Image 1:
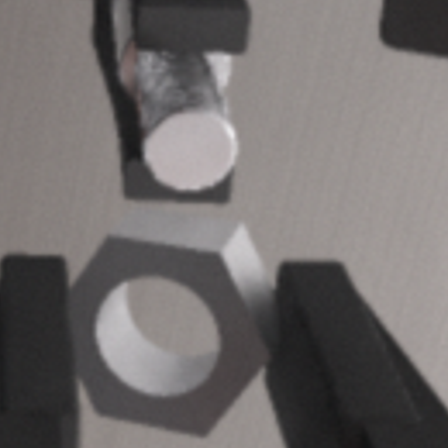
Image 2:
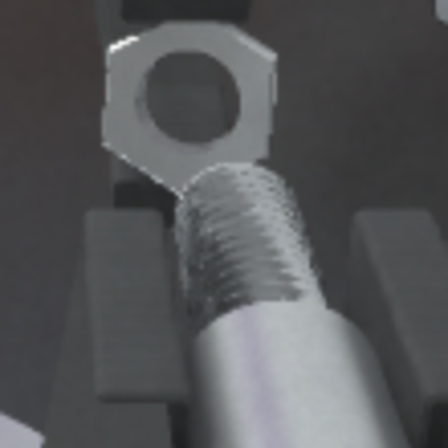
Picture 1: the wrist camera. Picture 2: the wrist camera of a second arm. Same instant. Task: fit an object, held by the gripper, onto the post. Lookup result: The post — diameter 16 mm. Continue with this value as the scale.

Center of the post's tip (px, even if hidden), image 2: [234, 215]
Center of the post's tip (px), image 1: [190, 151]
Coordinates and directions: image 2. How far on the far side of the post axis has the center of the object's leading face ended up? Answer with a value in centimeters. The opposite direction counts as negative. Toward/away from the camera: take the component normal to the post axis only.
0.42
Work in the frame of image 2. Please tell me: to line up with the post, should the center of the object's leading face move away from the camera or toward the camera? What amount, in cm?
Toward, 0.42 cm
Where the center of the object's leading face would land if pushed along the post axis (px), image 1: [161, 159]
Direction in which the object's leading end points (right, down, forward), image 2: [-0.18, 0.05, -0.98]
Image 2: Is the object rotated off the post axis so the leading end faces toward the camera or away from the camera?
Toward
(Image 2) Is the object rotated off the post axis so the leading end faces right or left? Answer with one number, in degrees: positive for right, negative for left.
-6
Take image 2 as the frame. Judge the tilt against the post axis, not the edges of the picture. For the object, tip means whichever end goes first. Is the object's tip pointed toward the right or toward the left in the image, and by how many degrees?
Toward the left, 6°
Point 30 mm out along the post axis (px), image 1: [207, 240]
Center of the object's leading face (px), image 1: [181, 301]
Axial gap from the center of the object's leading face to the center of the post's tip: 4.42 cm
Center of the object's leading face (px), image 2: [187, 102]
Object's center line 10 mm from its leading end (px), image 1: [163, 327]
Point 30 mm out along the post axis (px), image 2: [210, 113]
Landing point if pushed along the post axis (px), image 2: [218, 248]
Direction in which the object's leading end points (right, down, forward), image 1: [0.37, -0.23, 0.90]
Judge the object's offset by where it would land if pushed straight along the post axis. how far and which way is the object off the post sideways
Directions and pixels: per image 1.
5.1 mm left
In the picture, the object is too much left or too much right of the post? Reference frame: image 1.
Too much left
